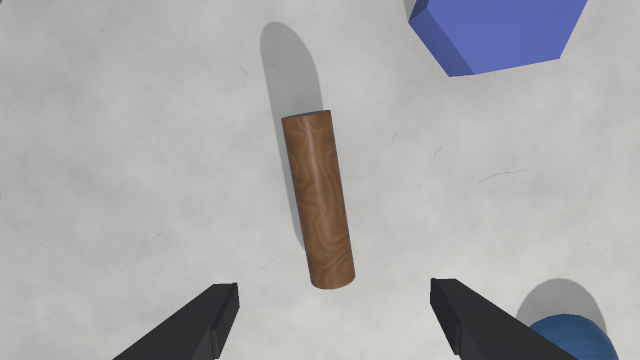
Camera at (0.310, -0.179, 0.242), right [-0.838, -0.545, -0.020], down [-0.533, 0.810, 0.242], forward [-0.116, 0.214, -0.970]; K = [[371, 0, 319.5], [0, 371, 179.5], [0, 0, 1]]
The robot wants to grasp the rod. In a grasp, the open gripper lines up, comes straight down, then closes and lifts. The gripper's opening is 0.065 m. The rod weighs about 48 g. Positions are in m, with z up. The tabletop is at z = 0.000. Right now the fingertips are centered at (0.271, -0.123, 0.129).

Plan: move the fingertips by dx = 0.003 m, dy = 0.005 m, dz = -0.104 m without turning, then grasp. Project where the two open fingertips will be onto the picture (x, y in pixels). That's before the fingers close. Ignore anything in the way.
(270, 206) and (376, 204)

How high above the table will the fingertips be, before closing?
0.025 m

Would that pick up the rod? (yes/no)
no
